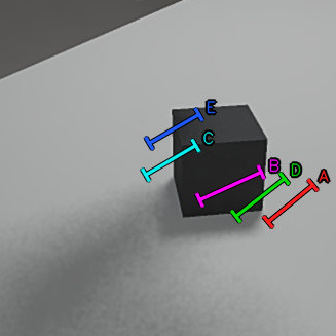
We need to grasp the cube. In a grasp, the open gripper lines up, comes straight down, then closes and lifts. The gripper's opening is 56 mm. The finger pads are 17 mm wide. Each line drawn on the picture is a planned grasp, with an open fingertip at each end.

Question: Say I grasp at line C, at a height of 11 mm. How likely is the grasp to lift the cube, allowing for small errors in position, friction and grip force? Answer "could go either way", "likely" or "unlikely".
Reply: unlikely
